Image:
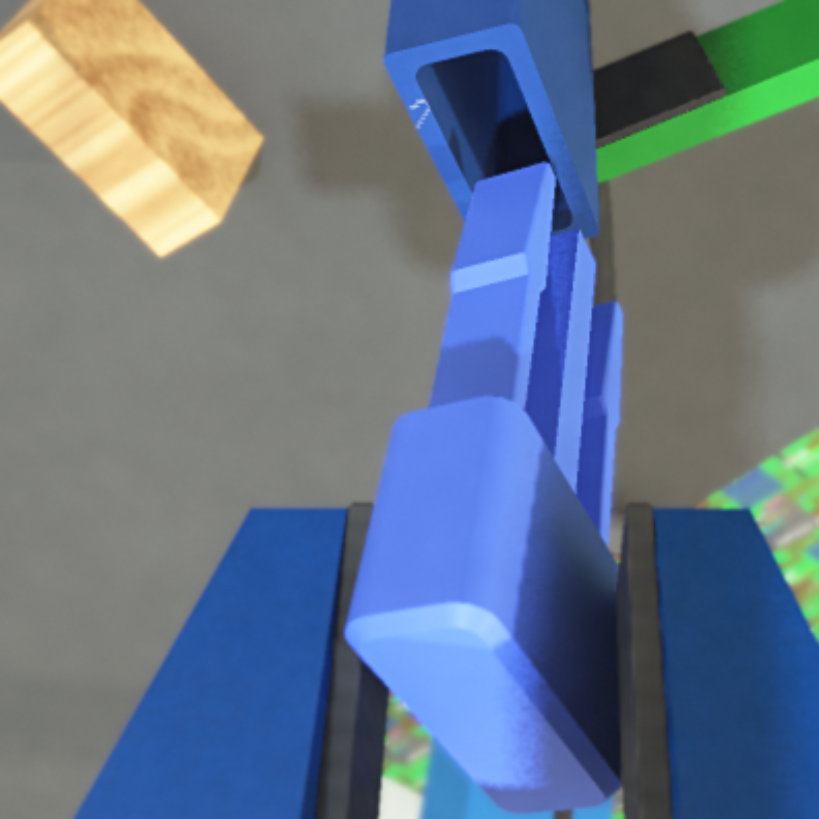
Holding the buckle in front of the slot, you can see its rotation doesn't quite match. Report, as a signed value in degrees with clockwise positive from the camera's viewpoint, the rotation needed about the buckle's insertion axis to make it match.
+6 degrees
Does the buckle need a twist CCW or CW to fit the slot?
It needs a 6° twist CW.
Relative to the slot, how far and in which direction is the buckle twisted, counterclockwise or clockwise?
It's twisted 6° counterclockwise.
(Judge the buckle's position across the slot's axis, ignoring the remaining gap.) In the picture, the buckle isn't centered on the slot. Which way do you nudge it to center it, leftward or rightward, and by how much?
Leftward, 4.8 mm
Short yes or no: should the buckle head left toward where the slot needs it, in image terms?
Yes
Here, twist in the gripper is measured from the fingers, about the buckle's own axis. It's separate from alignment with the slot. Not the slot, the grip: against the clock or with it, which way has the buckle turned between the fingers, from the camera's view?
against
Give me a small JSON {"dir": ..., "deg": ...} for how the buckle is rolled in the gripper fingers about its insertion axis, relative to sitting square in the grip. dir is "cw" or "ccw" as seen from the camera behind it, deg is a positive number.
{"dir": "ccw", "deg": 23}
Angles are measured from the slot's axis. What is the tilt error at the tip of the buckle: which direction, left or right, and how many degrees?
Right, 5°
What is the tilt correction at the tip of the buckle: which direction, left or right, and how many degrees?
Left, 5°
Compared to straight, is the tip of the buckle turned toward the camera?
No
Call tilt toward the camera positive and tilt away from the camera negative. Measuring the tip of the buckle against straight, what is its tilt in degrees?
-8°
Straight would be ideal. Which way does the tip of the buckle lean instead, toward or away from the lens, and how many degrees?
Away from the lens, 8°
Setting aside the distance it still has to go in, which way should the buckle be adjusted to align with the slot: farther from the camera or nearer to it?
Nearer
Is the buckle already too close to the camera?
No
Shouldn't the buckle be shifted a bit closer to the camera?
Yes
